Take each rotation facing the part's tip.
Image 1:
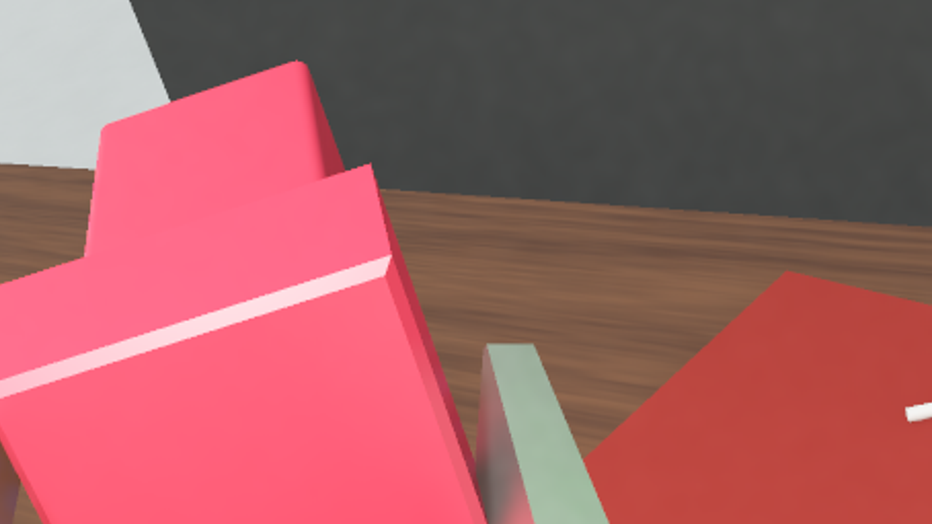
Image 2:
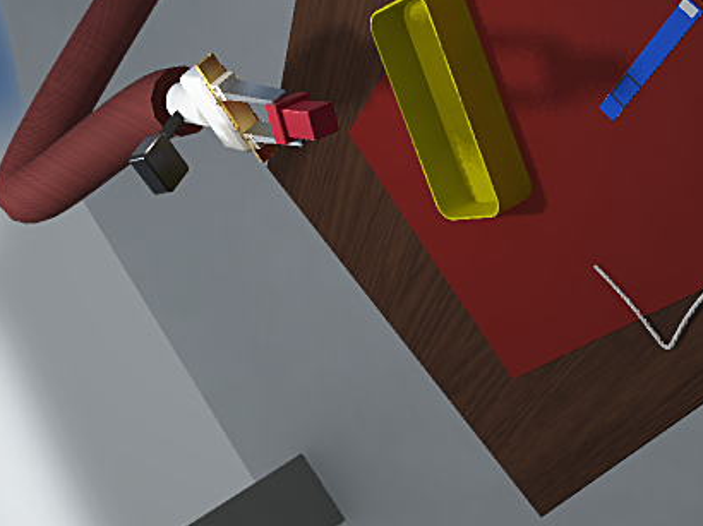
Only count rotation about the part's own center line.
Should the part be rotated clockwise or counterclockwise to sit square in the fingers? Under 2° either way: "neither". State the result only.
counterclockwise
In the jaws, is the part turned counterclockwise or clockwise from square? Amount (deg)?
clockwise, 19.2°
